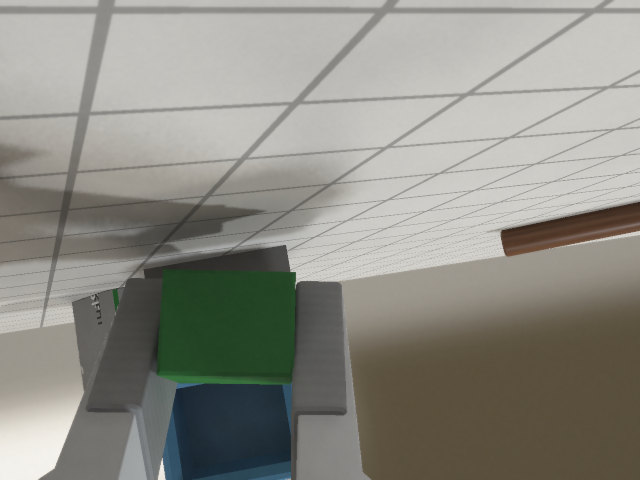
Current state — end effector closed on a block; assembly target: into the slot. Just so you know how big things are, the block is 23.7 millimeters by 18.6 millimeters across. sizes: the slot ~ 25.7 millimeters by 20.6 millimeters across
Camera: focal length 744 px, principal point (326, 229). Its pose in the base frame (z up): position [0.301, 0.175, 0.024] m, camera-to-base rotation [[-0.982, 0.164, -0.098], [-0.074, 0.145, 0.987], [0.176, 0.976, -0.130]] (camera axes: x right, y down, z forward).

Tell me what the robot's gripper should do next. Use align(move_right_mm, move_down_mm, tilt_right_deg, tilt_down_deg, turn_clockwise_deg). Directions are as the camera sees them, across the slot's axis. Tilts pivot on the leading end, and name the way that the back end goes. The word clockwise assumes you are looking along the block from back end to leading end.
align(-1.8, 19.3, -2, 6, -11)

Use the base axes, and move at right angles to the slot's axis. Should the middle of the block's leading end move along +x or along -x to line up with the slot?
+x

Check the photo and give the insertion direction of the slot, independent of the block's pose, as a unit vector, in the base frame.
[-0.04, 1.00, 0.00]

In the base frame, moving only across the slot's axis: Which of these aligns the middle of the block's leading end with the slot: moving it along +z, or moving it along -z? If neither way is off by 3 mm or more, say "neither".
+z

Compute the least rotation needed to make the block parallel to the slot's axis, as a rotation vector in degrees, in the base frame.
[-6, 0, 3]

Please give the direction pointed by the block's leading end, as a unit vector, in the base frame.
[0.01, 1.00, 0.10]
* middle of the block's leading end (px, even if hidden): (237, 340)
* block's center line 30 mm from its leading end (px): (228, 324)
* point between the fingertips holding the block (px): (236, 323)
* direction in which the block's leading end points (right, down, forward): [-0.06, 0.24, 0.97]

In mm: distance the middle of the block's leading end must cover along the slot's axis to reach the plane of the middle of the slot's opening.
Can't tell exactly from nearly end-on: probably 0 to 15 mm. A look from the side would settle it.
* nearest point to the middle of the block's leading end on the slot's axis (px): (227, 431)
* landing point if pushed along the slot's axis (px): (240, 340)
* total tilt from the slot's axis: 6 degrees
